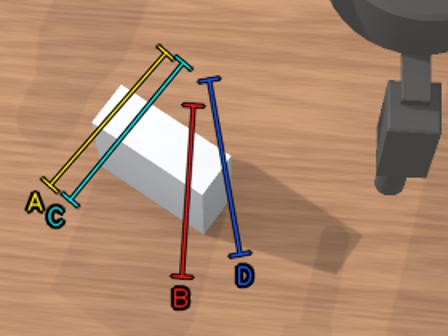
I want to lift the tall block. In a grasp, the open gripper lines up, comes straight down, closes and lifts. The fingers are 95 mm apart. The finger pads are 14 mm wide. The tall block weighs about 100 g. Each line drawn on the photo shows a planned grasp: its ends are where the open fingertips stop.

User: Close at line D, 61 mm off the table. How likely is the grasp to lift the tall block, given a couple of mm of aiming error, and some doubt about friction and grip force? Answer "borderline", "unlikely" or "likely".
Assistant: unlikely
